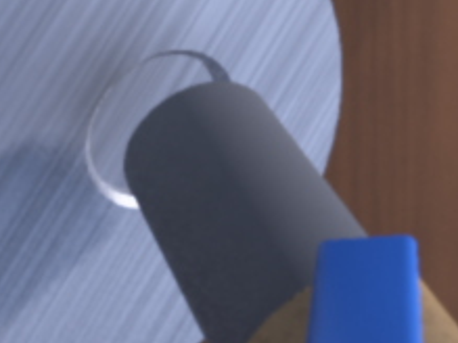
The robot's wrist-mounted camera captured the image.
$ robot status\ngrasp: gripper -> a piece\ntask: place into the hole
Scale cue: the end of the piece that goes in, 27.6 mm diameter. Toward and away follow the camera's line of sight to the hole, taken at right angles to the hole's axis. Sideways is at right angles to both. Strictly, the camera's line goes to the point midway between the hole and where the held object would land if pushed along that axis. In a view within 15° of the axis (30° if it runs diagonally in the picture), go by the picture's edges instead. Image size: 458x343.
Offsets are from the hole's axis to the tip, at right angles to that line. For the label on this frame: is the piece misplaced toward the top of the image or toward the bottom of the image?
Top
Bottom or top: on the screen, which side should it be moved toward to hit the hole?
bottom
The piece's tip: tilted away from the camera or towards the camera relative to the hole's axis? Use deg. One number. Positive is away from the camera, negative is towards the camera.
0
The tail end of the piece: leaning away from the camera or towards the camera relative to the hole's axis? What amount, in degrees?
0°
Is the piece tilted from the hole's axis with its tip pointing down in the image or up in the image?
up
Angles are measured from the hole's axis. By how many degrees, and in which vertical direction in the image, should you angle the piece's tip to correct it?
14° down
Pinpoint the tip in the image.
(200, 147)
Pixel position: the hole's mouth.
(165, 129)
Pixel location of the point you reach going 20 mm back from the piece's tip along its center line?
(245, 219)
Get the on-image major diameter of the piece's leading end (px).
161
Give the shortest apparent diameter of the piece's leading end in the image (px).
114
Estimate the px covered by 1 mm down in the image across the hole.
5.6
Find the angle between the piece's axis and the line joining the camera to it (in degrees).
43
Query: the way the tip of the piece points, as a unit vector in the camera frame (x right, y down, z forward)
[-0.51, -0.46, 0.73]
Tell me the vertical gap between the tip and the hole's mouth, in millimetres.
12.0
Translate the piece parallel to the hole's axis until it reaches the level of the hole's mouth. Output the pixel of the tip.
(166, 121)
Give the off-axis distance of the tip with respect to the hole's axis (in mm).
1.6
